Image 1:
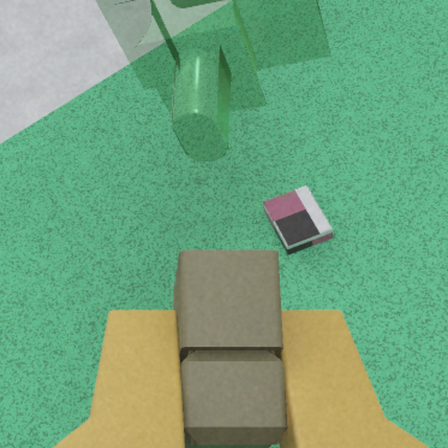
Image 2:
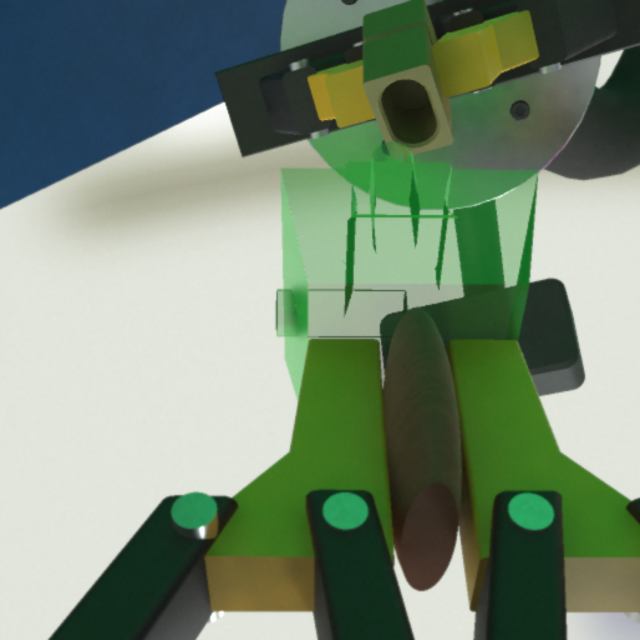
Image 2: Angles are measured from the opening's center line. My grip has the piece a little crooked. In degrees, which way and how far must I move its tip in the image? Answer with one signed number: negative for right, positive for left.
-3°
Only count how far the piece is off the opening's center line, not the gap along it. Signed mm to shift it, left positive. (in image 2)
-3.7 mm
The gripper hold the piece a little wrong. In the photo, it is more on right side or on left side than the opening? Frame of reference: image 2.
Left side
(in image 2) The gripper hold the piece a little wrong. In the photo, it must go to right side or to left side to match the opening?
Right side
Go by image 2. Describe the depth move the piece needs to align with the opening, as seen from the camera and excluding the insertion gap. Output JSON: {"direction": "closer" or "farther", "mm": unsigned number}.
{"direction": "farther", "mm": 6.4}
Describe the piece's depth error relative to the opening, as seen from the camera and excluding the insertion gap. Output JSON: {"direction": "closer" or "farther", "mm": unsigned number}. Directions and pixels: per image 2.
{"direction": "closer", "mm": 6.4}
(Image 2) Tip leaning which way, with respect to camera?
Away from the camera.
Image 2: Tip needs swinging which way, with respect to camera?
Toward the camera.
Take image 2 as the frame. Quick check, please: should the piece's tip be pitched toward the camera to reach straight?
Yes
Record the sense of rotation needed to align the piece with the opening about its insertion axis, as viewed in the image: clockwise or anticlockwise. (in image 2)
anticlockwise
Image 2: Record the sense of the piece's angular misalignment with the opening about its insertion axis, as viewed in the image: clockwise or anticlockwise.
clockwise
